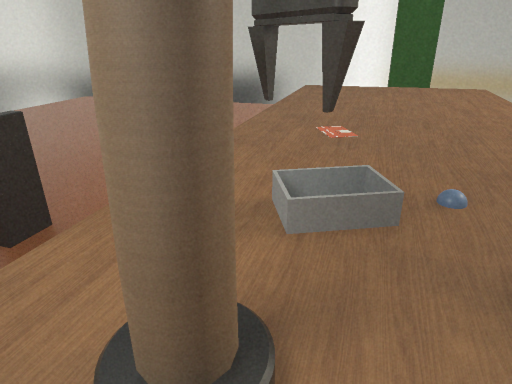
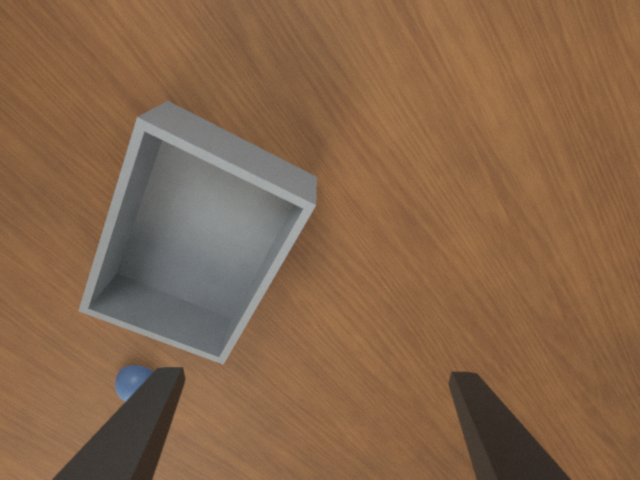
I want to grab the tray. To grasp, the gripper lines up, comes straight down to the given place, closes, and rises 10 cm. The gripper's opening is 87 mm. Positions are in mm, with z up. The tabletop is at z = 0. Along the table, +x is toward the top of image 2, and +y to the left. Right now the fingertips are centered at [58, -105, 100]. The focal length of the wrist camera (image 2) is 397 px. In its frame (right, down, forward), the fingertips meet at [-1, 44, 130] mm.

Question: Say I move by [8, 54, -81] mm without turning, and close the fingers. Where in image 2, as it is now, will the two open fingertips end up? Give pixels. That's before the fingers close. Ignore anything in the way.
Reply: [123, 233] and [298, 235]

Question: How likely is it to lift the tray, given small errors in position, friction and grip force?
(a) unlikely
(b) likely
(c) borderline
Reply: a

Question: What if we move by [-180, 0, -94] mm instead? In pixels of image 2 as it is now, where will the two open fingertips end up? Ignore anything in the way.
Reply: [262, 445] and [377, 447]

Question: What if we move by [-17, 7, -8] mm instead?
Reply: [179, 389] and [417, 392]

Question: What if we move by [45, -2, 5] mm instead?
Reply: [158, 265] and [489, 271]

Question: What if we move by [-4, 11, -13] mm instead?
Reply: [166, 353] and [406, 356]

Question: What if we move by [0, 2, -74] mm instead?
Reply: [226, 255] and [403, 258]

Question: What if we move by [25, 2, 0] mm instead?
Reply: [163, 314] and [456, 318]

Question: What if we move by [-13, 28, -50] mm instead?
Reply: [160, 306] and [351, 309]
